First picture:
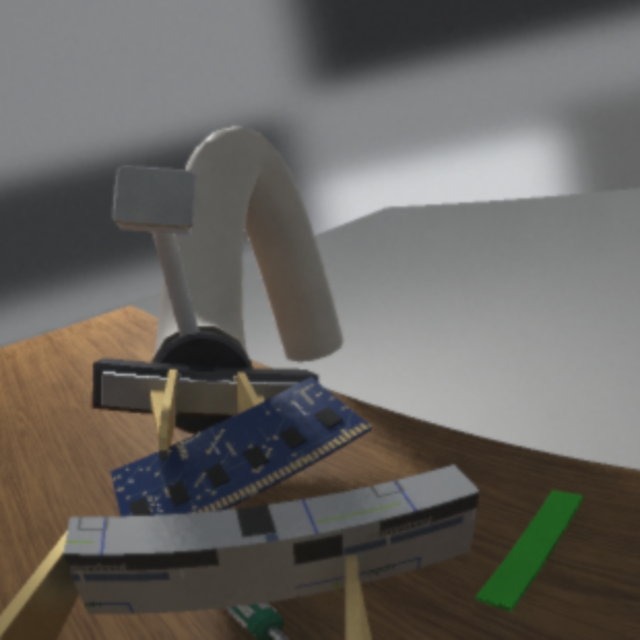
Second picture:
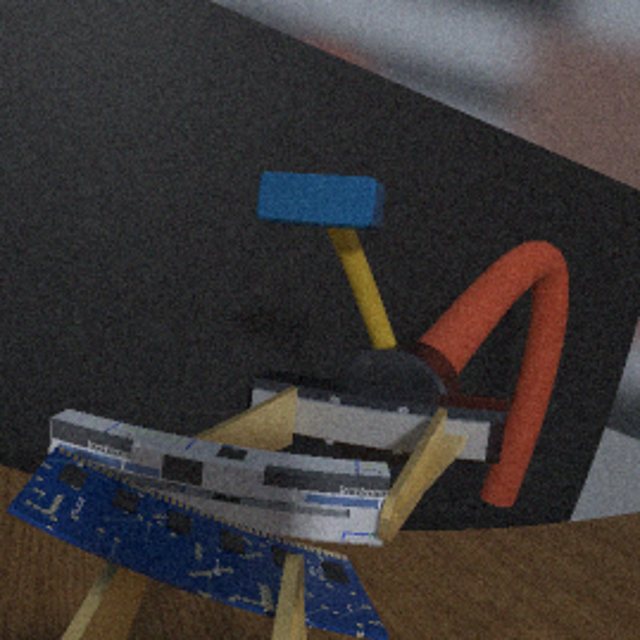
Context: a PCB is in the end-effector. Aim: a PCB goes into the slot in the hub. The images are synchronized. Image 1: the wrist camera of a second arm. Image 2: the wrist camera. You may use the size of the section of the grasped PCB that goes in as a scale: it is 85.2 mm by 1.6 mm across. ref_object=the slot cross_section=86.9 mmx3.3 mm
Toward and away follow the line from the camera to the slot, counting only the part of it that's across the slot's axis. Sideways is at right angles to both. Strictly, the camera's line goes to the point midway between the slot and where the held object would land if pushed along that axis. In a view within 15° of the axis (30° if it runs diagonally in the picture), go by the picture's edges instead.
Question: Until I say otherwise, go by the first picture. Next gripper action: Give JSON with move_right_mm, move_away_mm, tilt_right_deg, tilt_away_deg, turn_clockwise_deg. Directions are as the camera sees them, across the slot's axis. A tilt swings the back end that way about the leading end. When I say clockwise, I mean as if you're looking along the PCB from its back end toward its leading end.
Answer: {"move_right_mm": 3.1, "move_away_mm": 1.9, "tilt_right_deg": 11, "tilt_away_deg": 1, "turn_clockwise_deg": -17}

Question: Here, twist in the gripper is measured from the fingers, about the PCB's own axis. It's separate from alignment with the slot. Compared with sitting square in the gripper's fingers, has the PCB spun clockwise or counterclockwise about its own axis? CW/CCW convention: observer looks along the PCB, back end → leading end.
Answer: clockwise
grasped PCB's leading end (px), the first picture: [255, 493]
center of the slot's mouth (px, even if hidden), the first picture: [278, 532]
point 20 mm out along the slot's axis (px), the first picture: [265, 491]
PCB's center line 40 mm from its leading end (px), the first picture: [216, 432]
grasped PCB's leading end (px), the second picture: [202, 512]
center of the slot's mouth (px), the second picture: [203, 493]
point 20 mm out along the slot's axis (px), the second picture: [188, 517]
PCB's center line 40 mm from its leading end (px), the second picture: [202, 585]
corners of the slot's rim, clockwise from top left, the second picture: [70, 457], [348, 508], [347, 517], [70, 466]
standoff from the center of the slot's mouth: 18 mm
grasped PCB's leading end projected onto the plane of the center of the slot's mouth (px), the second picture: [214, 491]
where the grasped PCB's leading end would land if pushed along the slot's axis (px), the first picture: [266, 530]

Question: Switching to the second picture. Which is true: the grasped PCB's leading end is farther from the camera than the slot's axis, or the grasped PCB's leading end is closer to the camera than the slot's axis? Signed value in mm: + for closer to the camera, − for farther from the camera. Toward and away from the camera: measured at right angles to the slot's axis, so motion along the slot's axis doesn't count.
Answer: 3

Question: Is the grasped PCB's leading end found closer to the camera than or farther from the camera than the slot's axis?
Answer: closer
